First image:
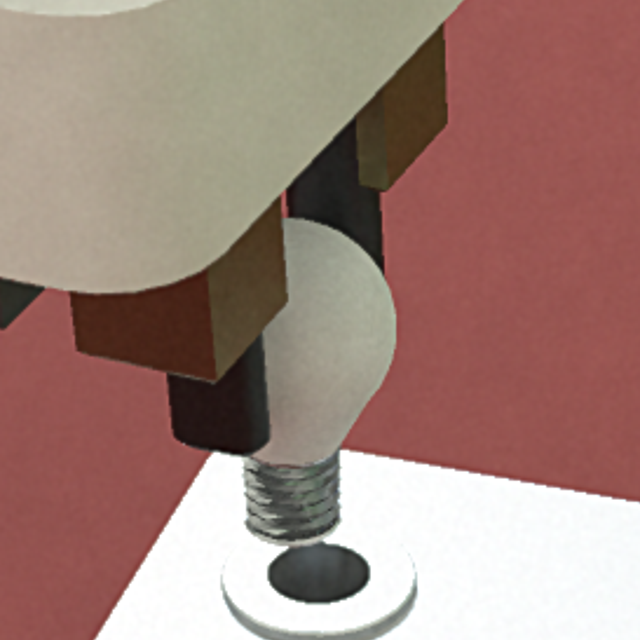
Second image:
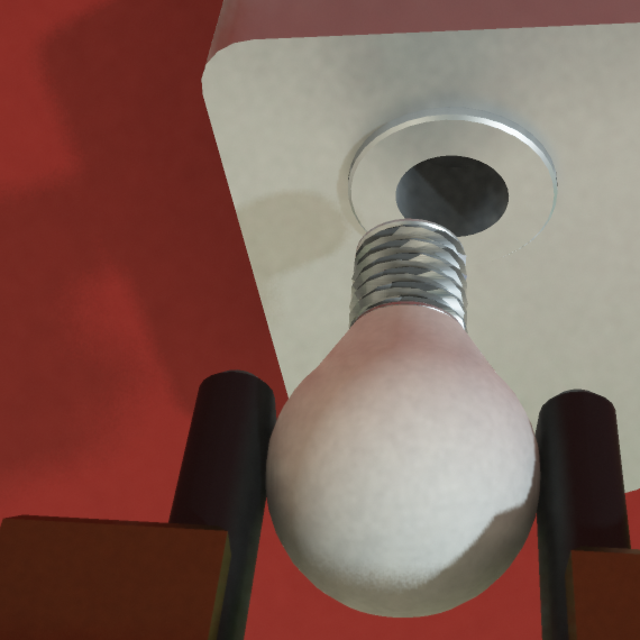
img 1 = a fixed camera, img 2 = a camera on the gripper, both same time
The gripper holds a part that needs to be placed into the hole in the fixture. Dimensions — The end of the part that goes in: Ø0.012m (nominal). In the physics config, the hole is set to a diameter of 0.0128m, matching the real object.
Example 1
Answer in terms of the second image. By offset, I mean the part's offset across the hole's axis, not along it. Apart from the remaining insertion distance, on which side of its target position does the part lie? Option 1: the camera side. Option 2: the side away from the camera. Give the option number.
1

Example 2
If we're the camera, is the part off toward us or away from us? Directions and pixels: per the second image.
toward us

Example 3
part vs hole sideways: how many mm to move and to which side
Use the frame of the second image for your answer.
4.3 mm, right

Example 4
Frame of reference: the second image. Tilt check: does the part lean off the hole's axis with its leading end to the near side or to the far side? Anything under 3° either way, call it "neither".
neither

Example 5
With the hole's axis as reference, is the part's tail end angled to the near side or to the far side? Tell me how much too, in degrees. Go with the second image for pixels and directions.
0°

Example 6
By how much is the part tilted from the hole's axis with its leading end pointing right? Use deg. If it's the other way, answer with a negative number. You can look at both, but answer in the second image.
-1
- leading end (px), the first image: (292, 521)
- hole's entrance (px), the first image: (318, 573)
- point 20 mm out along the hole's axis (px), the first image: (315, 436)
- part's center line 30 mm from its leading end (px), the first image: (287, 301)
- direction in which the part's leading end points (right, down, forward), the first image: [-0.05, 0.80, 0.60]
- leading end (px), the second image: (410, 254)
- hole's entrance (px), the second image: (452, 197)
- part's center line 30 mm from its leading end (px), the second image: (402, 507)
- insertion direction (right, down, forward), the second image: [0.04, -0.73, 0.68]
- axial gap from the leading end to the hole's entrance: 10.2 mm
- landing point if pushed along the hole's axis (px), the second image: (414, 187)
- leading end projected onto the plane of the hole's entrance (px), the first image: (294, 590)

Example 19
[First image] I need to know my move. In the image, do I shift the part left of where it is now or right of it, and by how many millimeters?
Right of it, 3.0 mm

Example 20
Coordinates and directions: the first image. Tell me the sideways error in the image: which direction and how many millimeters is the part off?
Left, 3.0 mm

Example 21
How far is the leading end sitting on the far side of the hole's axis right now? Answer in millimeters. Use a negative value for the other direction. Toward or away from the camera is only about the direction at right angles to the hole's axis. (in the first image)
-3.3

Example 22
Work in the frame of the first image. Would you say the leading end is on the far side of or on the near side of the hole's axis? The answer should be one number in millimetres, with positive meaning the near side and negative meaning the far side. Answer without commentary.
3.3
